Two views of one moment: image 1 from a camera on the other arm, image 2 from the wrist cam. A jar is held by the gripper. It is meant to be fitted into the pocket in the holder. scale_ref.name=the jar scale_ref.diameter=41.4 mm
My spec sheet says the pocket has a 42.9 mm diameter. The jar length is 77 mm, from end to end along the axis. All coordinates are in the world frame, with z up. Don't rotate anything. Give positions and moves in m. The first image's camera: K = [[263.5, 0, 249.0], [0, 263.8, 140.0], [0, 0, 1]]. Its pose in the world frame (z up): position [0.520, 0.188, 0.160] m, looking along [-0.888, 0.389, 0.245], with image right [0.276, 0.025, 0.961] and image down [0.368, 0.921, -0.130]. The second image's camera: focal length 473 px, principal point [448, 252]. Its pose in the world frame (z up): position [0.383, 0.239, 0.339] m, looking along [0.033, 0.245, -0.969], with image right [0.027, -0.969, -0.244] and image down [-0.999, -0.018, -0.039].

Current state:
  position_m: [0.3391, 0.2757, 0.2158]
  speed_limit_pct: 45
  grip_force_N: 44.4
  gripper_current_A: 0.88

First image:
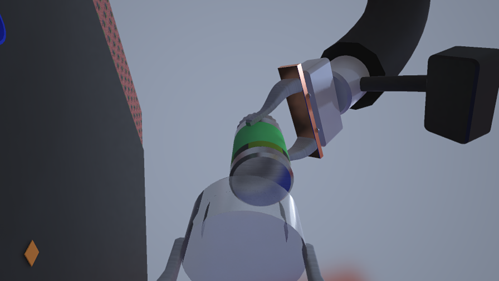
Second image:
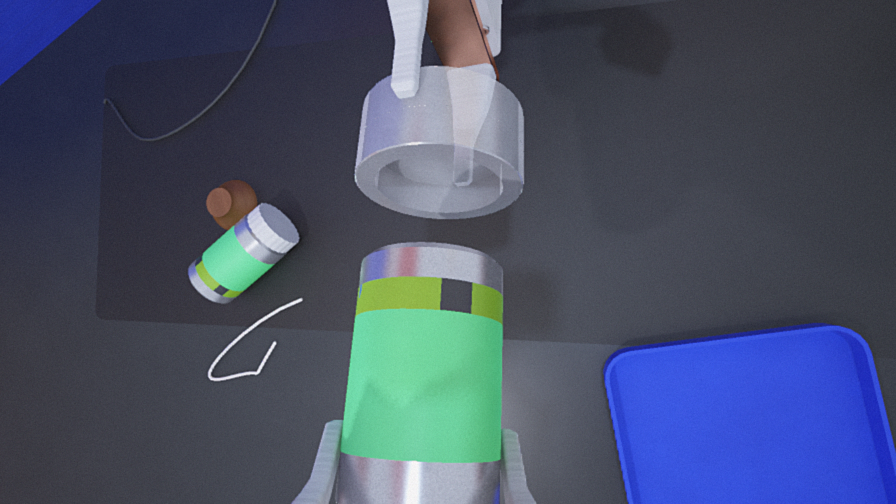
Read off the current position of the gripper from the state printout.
[0.3391, 0.2757, 0.2158]

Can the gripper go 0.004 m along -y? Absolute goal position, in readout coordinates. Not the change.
[0.3391, 0.2717, 0.2158]

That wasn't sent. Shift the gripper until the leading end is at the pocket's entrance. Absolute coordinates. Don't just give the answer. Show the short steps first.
Now at [0.3391, 0.2757, 0.2158]
Move by [0.0258, 0.0038, -0.0178]
x: 0.3391 + 0.0258 = 0.3649
y: 0.2757 + 0.0038 = 0.2795
z: 0.2158 - 0.0178 = 0.1980
Answer: [0.3649, 0.2795, 0.1980]

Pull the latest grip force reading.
44.4 N
